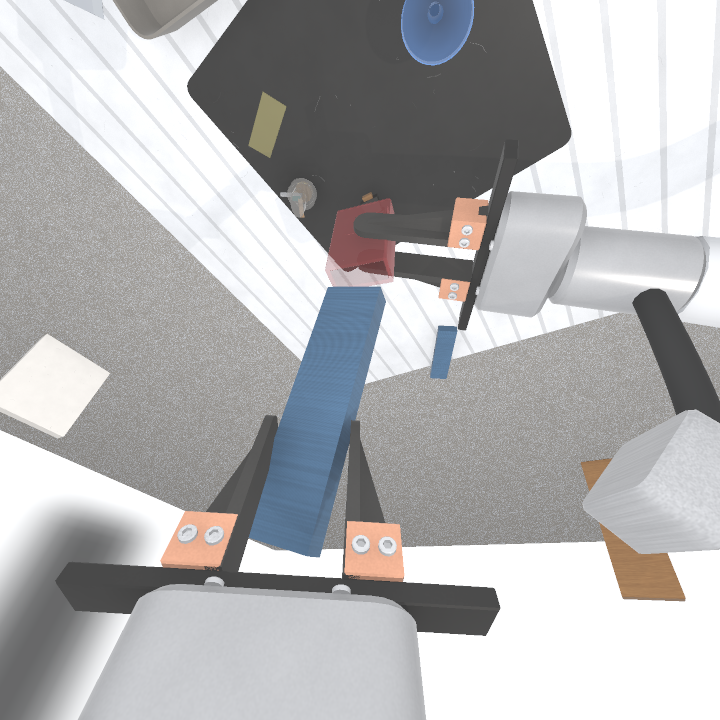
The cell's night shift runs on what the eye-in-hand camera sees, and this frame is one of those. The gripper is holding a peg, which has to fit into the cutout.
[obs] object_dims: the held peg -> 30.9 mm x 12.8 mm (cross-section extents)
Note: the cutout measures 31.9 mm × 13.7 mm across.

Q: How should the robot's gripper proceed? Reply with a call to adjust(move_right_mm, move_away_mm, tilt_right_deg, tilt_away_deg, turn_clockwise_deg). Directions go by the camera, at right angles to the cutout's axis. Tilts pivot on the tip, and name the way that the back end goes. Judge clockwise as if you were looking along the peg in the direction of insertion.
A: adjust(0.0, -0.1, 8, -9, -2)
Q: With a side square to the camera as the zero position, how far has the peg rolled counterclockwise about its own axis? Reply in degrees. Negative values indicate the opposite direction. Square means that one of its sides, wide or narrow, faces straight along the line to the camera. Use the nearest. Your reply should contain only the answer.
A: 28
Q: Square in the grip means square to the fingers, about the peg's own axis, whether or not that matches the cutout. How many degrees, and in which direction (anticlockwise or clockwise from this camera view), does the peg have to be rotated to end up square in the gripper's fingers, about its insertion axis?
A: 20°, clockwise
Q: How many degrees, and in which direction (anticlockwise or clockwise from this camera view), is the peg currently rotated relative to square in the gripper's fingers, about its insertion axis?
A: 20°, anticlockwise
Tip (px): [356, 294]
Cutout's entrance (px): [359, 275]
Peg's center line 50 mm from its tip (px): [332, 373]
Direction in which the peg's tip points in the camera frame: [0.25, -0.87, 0.43]
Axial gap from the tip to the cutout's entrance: 14.9 mm
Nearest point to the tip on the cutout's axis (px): [356, 293]
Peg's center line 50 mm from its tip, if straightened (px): [347, 369]
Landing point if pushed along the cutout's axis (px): [359, 275]
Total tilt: 12 deg
